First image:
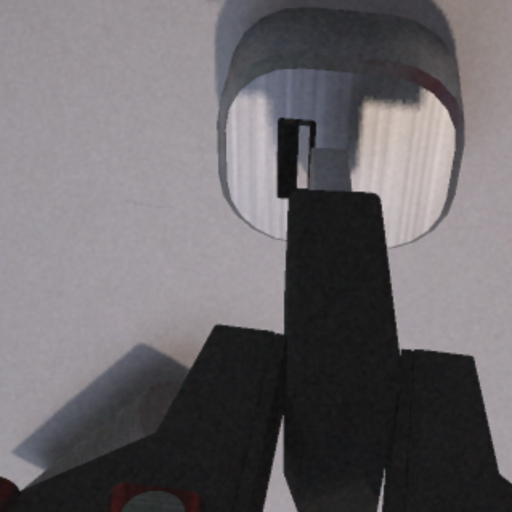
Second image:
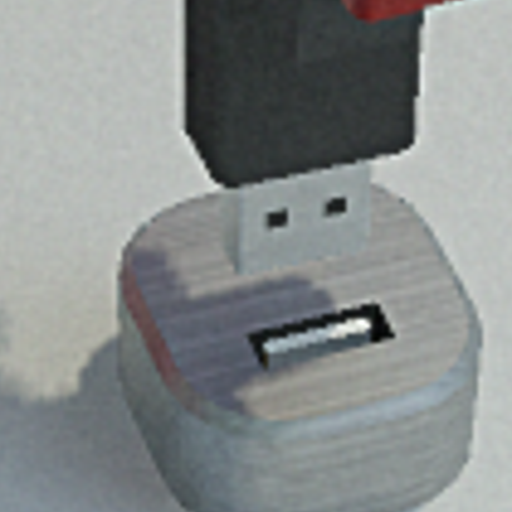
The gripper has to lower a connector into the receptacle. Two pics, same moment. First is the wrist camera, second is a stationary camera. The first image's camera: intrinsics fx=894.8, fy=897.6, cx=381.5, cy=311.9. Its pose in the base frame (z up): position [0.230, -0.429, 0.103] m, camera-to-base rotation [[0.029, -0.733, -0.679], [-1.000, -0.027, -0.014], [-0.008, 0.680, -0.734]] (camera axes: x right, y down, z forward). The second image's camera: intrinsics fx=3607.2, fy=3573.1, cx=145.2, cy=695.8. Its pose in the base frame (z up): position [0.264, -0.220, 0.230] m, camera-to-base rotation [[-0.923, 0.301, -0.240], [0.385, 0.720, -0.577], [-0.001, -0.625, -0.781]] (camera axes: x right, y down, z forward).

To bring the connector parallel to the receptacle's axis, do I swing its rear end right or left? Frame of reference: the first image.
Left
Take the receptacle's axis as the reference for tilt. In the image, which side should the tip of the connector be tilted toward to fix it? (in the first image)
Right
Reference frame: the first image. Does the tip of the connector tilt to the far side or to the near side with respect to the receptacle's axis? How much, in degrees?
Near side, 1°
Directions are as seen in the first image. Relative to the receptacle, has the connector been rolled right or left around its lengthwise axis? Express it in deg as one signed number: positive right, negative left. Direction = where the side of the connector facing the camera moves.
1
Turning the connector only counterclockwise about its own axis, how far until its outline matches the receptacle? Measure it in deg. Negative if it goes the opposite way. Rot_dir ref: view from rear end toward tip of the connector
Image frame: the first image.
1
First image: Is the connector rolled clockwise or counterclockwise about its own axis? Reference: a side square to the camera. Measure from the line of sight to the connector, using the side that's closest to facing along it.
Clockwise
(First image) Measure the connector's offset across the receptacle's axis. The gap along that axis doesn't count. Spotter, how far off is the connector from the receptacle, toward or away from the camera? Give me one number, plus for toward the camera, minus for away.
+1.2 mm
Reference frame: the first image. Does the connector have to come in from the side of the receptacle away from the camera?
No
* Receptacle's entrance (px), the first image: (295, 160)
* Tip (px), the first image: (326, 188)
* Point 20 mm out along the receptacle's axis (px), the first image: (281, 259)
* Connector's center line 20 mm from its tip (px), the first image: (332, 299)
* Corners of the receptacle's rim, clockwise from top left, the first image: (277, 117), (316, 120), (312, 201), (276, 198)
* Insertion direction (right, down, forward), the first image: [0.01, -0.68, 0.73]
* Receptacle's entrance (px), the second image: (321, 336)
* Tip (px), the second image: (295, 249)
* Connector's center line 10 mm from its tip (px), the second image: (298, 157)
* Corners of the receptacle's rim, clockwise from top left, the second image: (245, 333), (377, 301), (397, 338), (264, 371)
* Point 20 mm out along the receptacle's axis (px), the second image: (330, 167)
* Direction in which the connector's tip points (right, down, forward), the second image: [0.01, 0.69, 0.72]
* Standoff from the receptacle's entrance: 6.9 mm
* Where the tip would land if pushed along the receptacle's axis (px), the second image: (293, 305)
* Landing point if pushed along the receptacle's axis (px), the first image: (329, 157)
